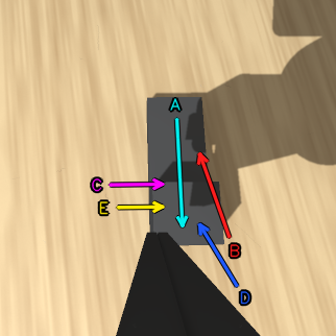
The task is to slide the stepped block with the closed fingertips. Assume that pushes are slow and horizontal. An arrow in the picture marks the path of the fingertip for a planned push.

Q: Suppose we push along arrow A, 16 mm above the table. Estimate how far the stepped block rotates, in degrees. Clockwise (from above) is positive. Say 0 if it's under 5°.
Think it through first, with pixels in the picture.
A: The push goes from [176, 119] to [182, 225].
In the picture, it goes mostly down.
The center of mass is at [179, 186].
The push's line passes through the center of mass.
Pushing down, through the center of mass, slides it with almost no turn.
Answer: 0
